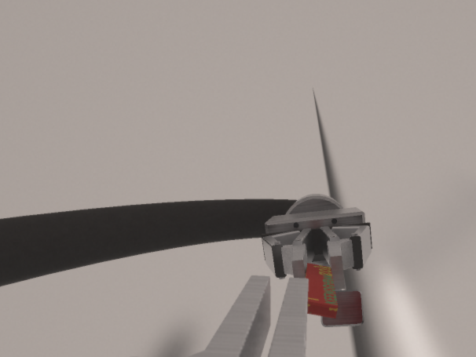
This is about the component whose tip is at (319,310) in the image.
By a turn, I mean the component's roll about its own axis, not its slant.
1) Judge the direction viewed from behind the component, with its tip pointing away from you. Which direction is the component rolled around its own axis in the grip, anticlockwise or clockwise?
Anticlockwise

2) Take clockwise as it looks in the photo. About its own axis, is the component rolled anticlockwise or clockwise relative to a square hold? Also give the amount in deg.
Clockwise, 17°

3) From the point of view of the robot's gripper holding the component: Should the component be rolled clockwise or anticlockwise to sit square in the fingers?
Clockwise
